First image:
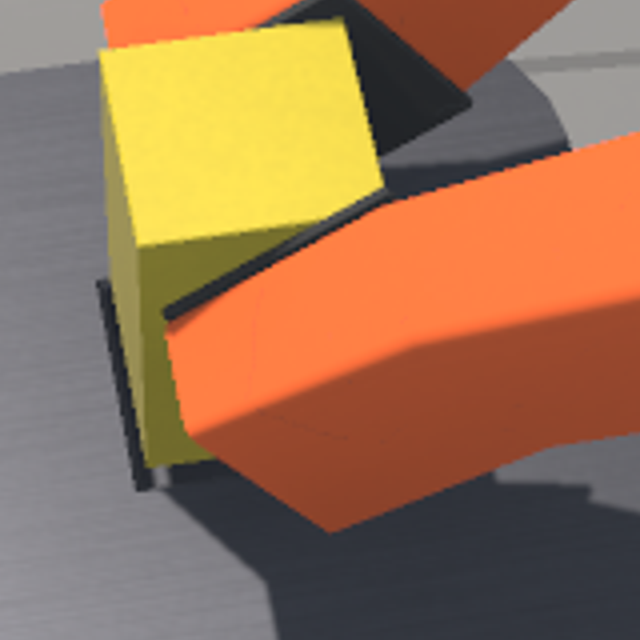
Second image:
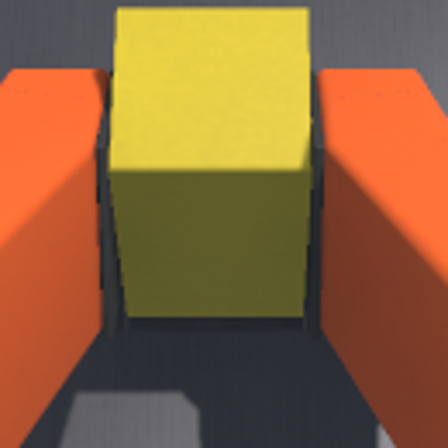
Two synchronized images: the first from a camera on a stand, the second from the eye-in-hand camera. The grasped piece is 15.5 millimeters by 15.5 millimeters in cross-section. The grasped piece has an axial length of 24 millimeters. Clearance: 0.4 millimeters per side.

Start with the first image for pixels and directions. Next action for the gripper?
It's lined up and straight, so push it straight in.

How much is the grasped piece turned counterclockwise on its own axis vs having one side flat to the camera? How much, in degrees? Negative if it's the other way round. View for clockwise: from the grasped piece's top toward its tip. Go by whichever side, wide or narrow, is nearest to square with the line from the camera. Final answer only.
+9
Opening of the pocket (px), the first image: (244, 365)
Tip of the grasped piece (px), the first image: (244, 355)
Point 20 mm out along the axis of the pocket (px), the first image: (243, 181)
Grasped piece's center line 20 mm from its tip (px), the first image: (242, 171)
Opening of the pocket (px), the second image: (215, 247)
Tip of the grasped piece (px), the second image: (215, 241)
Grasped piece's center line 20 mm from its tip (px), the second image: (212, 116)
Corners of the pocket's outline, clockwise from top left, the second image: (129, 172), (302, 172), (306, 326), (123, 326)
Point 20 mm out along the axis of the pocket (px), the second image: (211, 124)
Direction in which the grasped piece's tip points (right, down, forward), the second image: [0.00, 0.53, 0.85]
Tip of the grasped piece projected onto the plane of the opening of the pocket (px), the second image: (216, 247)
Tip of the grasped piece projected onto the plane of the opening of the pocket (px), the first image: (244, 364)

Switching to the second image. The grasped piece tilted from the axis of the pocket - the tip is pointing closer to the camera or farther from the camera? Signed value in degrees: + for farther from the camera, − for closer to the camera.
0
